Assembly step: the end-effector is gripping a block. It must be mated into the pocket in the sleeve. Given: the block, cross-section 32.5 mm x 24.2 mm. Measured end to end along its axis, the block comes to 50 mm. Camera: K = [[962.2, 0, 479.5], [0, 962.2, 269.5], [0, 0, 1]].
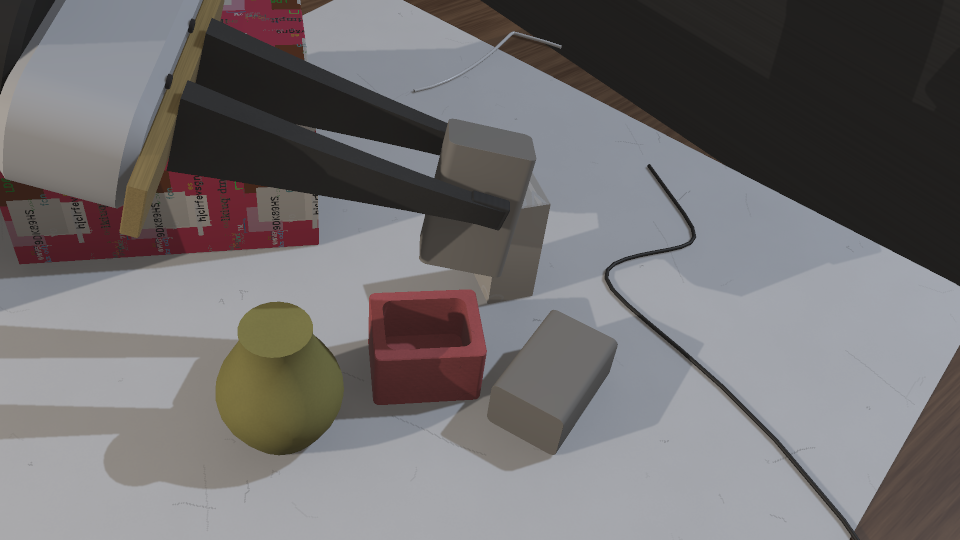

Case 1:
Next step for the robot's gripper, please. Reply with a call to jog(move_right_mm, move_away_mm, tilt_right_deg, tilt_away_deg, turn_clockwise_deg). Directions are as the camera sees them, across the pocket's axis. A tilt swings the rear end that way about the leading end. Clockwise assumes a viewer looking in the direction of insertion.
jog(-10.4, -9.1, -8, -15, -9)

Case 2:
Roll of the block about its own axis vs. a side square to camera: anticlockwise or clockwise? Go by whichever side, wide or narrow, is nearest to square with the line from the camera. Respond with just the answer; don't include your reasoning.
Anticlockwise
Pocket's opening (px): x=427, y=323
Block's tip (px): x=460, y=255
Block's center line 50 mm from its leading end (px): x=491, y=140
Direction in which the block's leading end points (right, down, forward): [-0.24, 0.84, 0.49]
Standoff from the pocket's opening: 31.7 mm
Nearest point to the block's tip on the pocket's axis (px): x=431, y=268
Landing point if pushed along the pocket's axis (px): x=453, y=309
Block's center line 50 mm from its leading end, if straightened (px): x=471, y=155
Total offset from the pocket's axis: 13.8 mm
